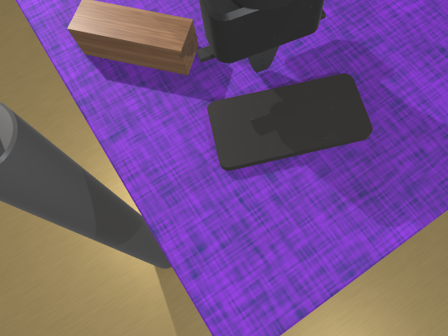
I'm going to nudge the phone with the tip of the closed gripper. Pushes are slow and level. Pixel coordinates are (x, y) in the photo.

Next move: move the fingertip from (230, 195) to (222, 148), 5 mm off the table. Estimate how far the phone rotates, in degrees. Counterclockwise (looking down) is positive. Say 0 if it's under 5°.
-13
